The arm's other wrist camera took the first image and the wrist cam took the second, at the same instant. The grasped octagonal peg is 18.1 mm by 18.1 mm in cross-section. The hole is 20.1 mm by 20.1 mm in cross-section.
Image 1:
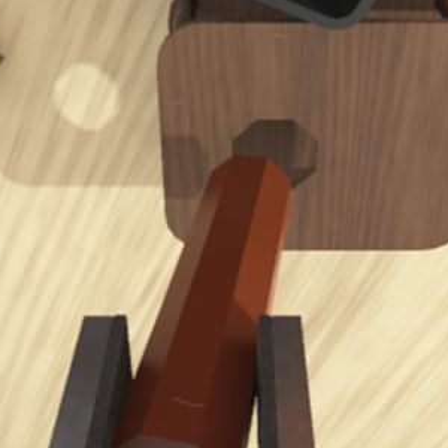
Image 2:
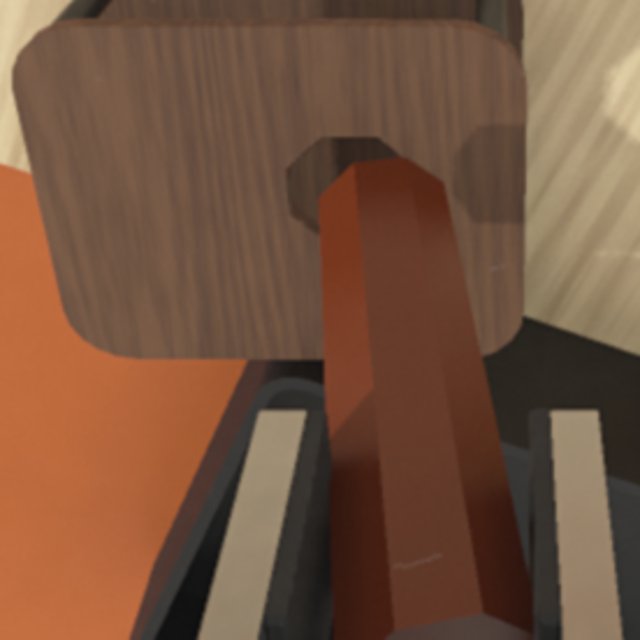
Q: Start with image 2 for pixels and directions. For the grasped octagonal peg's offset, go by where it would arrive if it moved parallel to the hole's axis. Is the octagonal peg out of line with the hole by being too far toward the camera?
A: Yes
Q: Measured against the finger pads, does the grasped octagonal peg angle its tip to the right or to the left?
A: left
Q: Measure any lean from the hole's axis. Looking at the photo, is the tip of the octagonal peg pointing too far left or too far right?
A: It's pointing too far left.
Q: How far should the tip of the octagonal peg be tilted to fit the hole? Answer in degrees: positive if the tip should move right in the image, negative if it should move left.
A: +11°
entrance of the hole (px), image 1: [273, 156]
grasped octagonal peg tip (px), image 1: [250, 189]
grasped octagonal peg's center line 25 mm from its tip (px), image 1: [228, 271]
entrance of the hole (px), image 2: [354, 192]
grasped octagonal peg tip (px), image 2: [383, 210]
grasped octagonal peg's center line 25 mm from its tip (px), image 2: [399, 343]
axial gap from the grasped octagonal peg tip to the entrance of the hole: 8.0 mm
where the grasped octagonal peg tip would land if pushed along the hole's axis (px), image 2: [389, 176]
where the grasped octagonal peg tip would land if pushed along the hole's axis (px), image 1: [250, 167]
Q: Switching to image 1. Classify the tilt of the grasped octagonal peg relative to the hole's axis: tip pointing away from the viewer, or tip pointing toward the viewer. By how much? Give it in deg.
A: 2° away
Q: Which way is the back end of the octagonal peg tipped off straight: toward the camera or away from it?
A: The back end is tipped toward the camera.
